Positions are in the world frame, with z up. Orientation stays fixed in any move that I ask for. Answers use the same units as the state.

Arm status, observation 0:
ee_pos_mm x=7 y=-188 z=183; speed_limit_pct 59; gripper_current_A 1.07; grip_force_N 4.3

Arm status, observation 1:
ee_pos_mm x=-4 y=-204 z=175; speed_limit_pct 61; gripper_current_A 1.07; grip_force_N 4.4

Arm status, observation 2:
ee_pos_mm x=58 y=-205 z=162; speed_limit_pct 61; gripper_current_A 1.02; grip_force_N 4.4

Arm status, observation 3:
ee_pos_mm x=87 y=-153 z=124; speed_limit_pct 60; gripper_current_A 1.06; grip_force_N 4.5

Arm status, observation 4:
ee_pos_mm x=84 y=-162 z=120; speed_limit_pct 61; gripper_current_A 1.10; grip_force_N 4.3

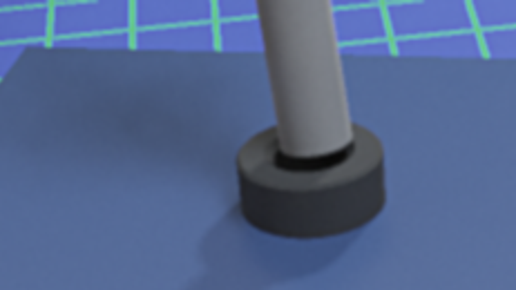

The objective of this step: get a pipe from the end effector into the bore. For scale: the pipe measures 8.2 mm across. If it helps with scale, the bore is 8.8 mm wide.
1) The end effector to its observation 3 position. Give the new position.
x=87 y=-153 z=124
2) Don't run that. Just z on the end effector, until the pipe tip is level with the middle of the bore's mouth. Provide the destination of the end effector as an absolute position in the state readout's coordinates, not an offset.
x=84 y=-162 z=119
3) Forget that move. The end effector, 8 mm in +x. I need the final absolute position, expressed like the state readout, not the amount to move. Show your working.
Now at x=84 y=-162 z=120
Move by x=8 y=0 z=0
x: 84 + 8 = 92
y: -162 + 0 = -162
z: 120 + 0 = 120
Answer: x=92 y=-162 z=120
